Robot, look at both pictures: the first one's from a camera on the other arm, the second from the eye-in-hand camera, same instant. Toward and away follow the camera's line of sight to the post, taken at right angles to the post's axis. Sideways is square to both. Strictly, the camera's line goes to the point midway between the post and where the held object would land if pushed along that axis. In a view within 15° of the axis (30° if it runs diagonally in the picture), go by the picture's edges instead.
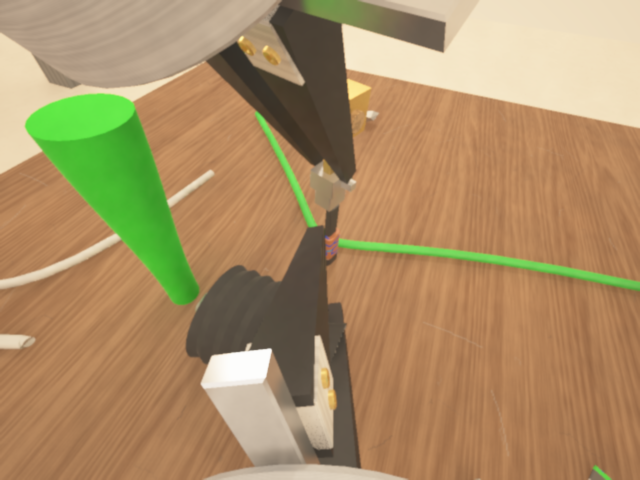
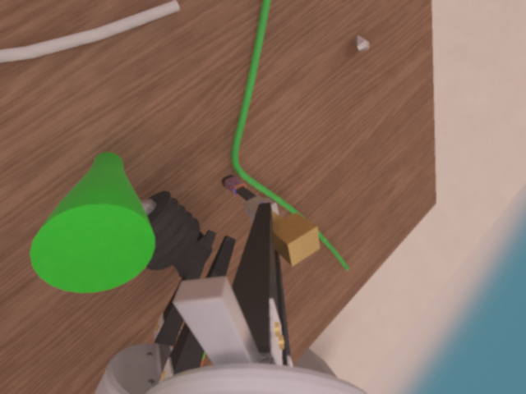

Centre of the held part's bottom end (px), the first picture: (329, 201)
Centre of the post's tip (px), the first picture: (332, 206)
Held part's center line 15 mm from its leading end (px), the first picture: (331, 181)
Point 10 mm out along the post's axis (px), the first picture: (334, 193)
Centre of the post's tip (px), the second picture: (252, 199)
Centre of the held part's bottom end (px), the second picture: (252, 204)
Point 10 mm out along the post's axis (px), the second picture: (258, 203)
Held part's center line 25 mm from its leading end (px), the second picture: (268, 217)
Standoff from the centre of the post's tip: 7.1 mm
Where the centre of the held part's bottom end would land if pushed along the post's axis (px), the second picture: (248, 201)
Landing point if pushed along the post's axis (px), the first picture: (328, 209)
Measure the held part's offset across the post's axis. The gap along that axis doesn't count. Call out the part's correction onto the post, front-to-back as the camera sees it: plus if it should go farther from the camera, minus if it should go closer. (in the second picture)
+2.0 mm
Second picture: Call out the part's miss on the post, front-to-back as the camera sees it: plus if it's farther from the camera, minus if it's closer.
-2.0 mm
